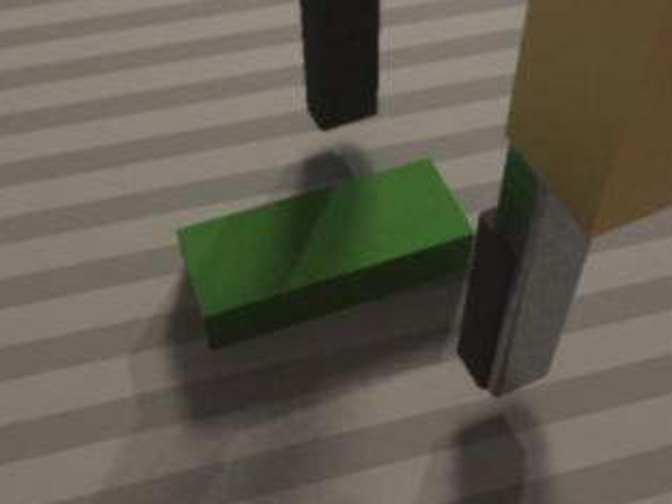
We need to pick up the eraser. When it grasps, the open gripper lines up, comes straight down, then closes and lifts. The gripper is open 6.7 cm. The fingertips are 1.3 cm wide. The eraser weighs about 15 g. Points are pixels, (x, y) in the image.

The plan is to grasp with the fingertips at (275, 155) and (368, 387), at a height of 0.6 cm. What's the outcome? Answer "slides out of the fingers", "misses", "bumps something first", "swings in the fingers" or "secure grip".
secure grip
